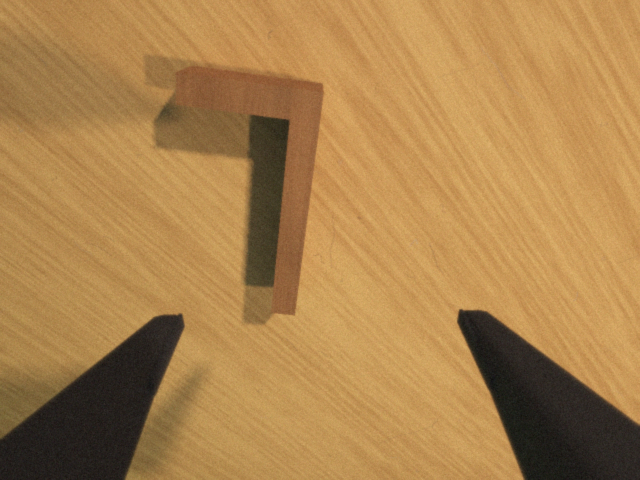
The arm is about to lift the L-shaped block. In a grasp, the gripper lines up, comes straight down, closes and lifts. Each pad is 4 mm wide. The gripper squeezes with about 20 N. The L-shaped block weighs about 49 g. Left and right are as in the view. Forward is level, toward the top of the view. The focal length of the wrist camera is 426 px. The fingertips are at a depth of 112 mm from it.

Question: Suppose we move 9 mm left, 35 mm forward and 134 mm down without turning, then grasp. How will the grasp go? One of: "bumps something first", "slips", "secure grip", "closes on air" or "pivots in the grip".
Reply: bumps something first

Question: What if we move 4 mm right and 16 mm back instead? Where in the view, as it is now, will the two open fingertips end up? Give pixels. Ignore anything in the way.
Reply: (206, 366) and (463, 362)

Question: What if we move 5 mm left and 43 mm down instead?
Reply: (201, 243) and (406, 240)
